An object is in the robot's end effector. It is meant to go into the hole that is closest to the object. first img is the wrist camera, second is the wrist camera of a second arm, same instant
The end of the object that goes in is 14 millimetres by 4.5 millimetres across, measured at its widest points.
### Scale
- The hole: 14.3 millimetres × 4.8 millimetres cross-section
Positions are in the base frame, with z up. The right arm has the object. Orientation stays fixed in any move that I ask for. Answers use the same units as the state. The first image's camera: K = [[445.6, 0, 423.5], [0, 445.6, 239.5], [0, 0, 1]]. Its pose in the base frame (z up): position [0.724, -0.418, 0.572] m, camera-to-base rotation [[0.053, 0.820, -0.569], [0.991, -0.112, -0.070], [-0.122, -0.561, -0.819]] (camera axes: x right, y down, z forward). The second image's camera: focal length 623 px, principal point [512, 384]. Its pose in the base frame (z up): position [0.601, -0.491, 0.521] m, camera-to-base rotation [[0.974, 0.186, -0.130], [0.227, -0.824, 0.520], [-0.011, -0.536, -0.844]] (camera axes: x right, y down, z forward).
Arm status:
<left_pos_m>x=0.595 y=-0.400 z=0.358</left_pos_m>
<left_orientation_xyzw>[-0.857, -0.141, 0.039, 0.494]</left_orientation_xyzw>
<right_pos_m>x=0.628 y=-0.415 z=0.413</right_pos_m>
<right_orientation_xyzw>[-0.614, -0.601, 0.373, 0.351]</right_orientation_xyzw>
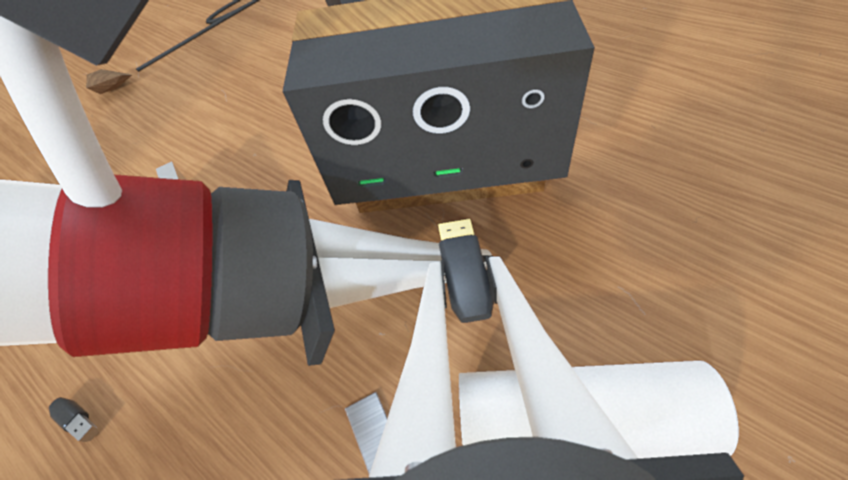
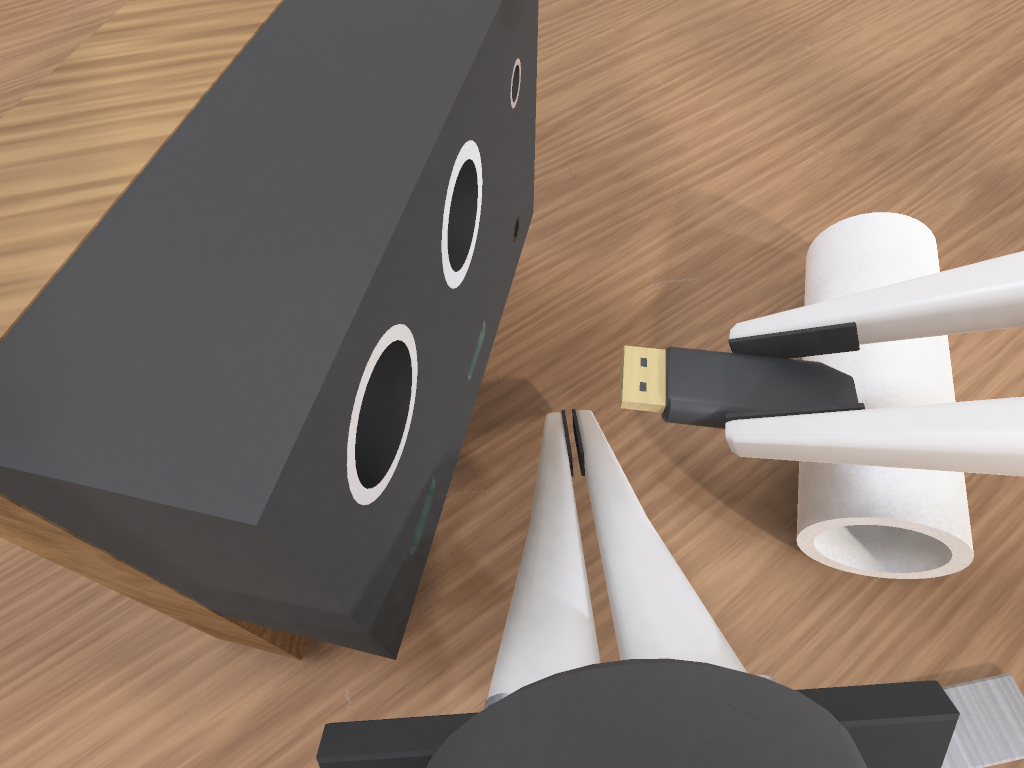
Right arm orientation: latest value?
[-0.614, -0.601, 0.373, 0.351]
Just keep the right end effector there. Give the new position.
x=0.628 y=-0.415 z=0.413
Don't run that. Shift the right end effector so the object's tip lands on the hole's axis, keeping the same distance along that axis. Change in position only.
x=0.000 y=0.000 z=0.000
